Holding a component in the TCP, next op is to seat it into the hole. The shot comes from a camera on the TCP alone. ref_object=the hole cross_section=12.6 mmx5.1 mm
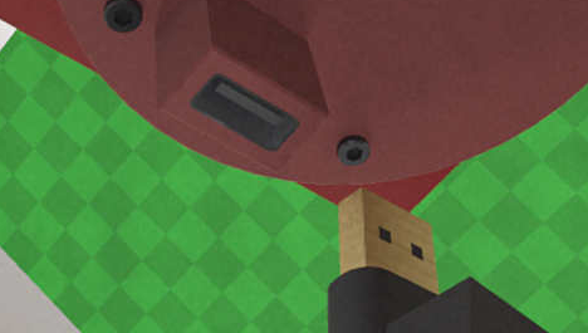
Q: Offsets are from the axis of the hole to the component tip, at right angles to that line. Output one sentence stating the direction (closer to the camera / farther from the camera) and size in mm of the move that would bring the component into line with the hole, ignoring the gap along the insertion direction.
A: Move it 14.9 mm closer to the camera.
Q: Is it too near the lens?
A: No
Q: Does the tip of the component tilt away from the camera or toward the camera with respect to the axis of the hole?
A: Toward
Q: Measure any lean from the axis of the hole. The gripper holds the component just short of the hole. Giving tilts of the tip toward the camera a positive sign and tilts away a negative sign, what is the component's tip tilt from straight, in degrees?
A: +10°
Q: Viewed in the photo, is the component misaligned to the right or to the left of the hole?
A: Right
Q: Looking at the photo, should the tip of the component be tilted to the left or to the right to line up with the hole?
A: To the left.
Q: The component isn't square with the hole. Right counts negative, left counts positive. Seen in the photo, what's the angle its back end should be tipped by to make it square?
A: -11°
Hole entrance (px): (245, 113)
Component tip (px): (385, 213)
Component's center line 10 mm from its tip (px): (390, 283)
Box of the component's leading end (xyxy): [337, 185, 432, 239]
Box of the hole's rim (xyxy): [190, 74, 298, 150]
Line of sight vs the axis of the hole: 35°
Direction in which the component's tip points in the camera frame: [-0.03, -0.68, 0.73]
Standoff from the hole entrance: 7.3 mm
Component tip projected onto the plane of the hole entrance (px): (372, 176)
